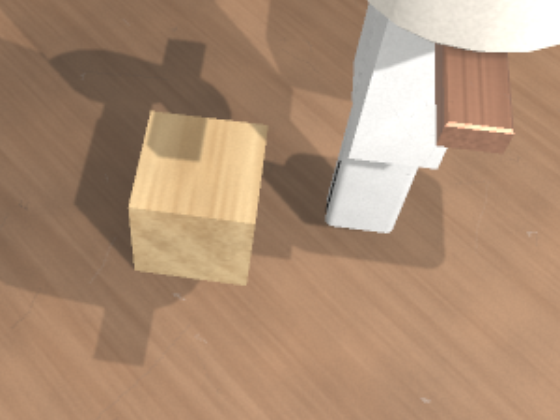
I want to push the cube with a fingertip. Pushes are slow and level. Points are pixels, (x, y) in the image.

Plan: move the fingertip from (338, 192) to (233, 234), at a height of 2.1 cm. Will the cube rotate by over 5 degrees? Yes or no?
Yes
